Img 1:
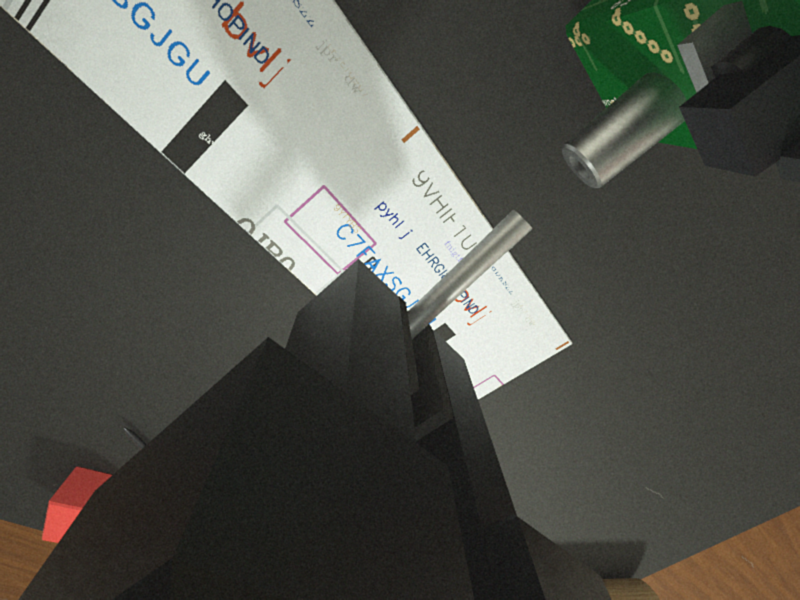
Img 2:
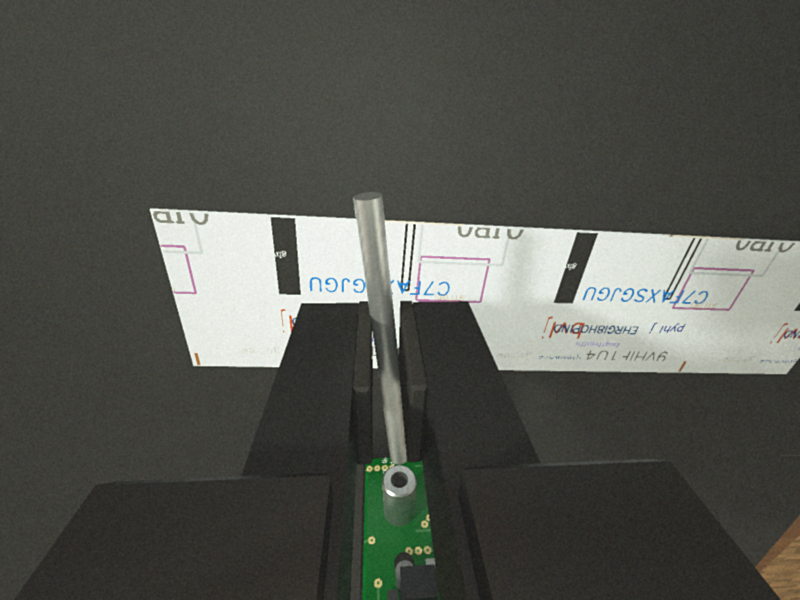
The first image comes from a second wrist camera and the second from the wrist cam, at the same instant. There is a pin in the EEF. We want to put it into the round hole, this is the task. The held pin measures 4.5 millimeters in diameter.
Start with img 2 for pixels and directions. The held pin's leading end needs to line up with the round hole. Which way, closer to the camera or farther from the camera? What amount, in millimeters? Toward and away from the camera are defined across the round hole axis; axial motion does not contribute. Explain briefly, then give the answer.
Img 2: tip at (399, 456), round hole at (399, 479)
Img 1: tip at (522, 219), round hole at (579, 168)
Let g be the gap along the axis, d the offset away from img 2's camera, and s the offset to the right in img 2
s ≈ 0.0 mm
In img 2 it looks 5.2 mm out along the axis: 0.55 g + 0.84 d = 5.2
In img 1 it looks 10.8 mm out along the axis: 0.97 g + 0.21 d - 0.12 s = 10.8
Solving: g = 11.4 mm, d = -1.3 mm
Final answer: 1.3 mm farther

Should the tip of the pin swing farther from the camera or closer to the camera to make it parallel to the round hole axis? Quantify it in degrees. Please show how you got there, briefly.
If it were straight, the pin would be seen about 36° from end-on
It's seen about 35° from end-on
Its rear end leans 36 - 35 = 1° closer to the camera, so its tip points farther from the camera
Final answer: 1° closer

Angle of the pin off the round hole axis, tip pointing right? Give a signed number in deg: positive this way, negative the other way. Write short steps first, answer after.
Tip at (399, 456)
50 mm back along its center line: (377, 276)
If it were straight, that would be at (398, 273)
The difference has a component of 21.0 px left
At about 5.71 px/mm, that's 21.0 / 5.71 = 3.7 mm
Its rear end leans asin(3.7 / 50) = 4° that way, so its tip points right
Final answer: 4
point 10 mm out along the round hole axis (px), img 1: (527, 210)
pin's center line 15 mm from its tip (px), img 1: (457, 280)
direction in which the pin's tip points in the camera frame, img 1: [0.68, -0.67, -0.31]
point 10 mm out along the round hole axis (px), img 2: (399, 455)
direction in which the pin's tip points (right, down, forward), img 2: [0.08, 0.85, 0.52]
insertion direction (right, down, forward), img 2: [0.00, 0.86, 0.51]
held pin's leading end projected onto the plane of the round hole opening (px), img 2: (399, 484)
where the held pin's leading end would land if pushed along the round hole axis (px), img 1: (583, 169)
